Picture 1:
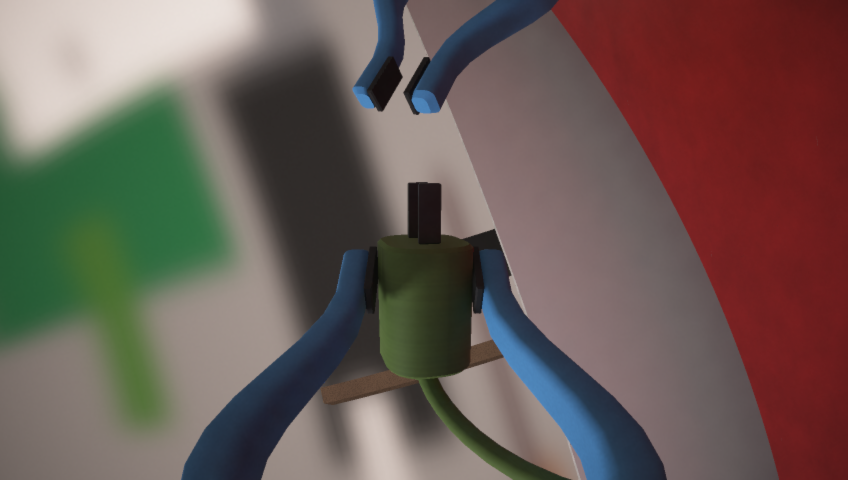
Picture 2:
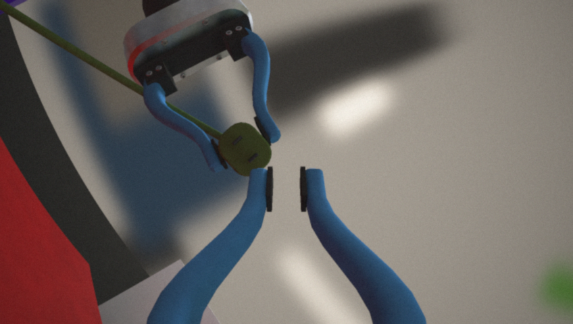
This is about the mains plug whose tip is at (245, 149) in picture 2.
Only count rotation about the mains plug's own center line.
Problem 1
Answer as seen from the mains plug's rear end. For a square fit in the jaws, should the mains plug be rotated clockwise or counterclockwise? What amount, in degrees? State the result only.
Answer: counterclockwise, 15 degrees

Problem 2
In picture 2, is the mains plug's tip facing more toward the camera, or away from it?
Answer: toward

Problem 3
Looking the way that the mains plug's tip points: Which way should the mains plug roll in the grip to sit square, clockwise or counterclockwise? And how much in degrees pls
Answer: counterclockwise, 15 degrees
